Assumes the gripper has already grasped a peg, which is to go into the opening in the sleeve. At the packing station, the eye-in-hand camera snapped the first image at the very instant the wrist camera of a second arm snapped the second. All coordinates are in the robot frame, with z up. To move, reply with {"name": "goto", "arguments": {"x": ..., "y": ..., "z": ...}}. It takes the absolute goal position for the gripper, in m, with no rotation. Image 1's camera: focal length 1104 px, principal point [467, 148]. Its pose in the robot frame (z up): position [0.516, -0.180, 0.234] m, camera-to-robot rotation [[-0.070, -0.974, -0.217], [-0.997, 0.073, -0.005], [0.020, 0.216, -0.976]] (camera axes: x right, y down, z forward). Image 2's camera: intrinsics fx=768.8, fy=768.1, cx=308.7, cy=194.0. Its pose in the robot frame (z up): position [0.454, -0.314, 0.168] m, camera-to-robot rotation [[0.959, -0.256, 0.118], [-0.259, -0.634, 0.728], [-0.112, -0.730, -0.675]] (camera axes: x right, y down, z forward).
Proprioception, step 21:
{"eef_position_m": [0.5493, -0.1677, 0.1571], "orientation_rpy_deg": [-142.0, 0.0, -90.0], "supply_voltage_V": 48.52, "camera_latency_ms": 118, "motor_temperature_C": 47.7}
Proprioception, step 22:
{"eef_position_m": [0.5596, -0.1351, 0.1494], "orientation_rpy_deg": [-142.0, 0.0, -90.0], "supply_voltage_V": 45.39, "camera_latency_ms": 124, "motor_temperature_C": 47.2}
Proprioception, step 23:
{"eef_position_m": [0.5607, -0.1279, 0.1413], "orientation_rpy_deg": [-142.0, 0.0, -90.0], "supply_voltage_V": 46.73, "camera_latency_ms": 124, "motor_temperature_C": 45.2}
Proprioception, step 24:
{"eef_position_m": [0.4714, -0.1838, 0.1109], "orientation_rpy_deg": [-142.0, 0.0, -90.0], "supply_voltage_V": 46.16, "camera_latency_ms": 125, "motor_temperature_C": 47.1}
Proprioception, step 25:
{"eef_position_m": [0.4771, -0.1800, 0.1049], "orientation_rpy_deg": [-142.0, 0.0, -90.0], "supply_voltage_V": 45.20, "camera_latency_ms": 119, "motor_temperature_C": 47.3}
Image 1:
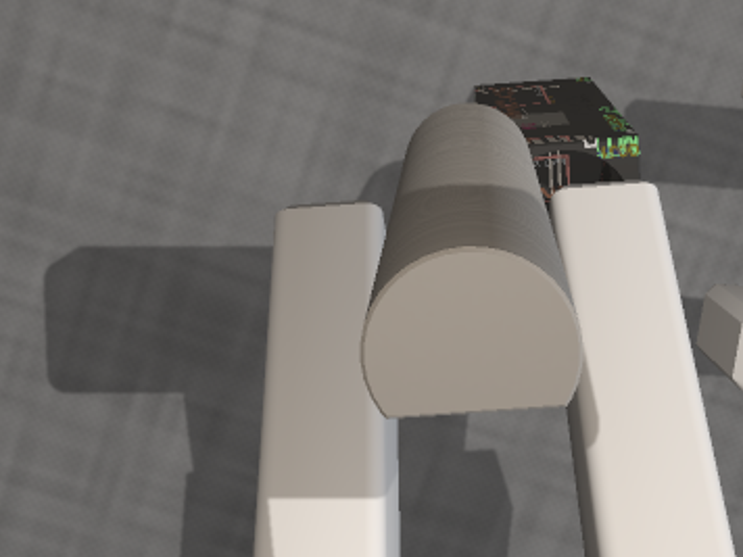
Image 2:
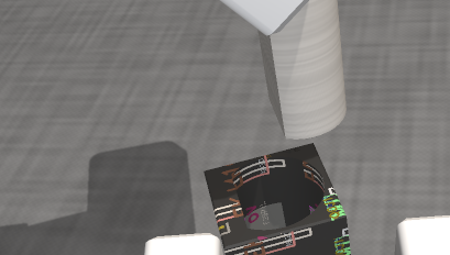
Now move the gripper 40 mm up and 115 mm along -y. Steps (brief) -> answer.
Now at [0.4771, -0.1800, 0.1049]
Move by [0.0000, -0.1150, 0.0400]
x: 0.4771 + 0.0000 = 0.4771
y: -0.1800 - 0.1150 = -0.2950
z: 0.1049 + 0.0400 = 0.1449
Final answer: {"name": "goto", "arguments": {"x": 0.4771, "y": -0.2950, "z": 0.1449}}
